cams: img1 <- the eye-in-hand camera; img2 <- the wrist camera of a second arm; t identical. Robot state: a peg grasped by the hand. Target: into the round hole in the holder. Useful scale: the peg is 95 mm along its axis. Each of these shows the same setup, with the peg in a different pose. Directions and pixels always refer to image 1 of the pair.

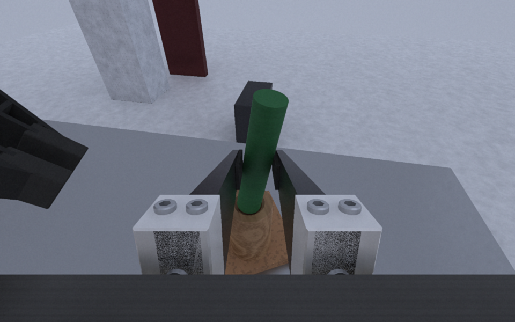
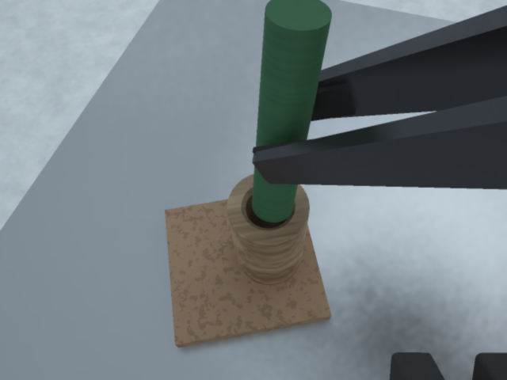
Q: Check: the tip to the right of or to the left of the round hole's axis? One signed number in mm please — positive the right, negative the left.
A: -0.3
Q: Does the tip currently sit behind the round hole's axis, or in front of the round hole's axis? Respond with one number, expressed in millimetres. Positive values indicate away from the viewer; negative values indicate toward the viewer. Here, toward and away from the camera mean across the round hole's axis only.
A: -2.1
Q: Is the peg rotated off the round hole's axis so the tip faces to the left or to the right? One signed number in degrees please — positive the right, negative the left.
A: -8
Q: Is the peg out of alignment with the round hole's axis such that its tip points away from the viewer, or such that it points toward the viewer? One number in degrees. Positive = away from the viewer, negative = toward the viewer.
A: 4
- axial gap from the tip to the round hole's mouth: 1.7 mm

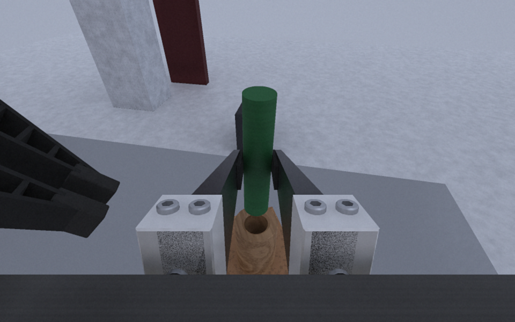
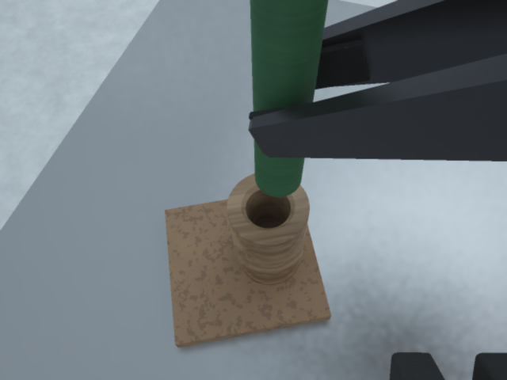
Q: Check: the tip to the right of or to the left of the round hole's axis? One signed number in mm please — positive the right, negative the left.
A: 0.1
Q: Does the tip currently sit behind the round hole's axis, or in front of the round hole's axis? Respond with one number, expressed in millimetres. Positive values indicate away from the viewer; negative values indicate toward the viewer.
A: -4.4
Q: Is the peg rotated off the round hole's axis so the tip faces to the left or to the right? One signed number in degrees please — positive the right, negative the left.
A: -1
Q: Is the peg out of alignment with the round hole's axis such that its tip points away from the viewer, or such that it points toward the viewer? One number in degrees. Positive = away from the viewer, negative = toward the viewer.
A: 1
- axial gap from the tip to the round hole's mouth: 26.7 mm
